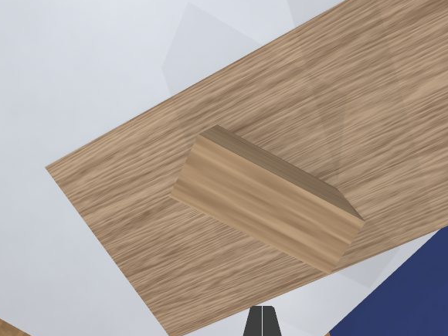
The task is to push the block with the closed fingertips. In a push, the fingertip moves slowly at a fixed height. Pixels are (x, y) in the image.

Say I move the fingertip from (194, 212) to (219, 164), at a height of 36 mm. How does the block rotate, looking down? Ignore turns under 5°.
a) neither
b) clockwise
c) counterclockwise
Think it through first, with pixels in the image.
In the image, it goes mostly up.
The center of mass is at (267, 191).
The push's line passes left of the center of mass.
Pushing up, left of the center of mass, turns it clockwise.
Answer: b
